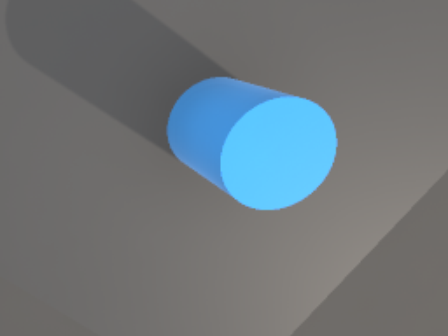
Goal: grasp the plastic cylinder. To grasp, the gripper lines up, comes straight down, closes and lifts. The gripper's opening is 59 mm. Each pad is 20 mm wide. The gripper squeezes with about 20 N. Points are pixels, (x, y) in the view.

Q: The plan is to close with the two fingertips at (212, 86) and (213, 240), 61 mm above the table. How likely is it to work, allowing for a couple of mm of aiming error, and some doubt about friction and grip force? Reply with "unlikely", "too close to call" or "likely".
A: too close to call
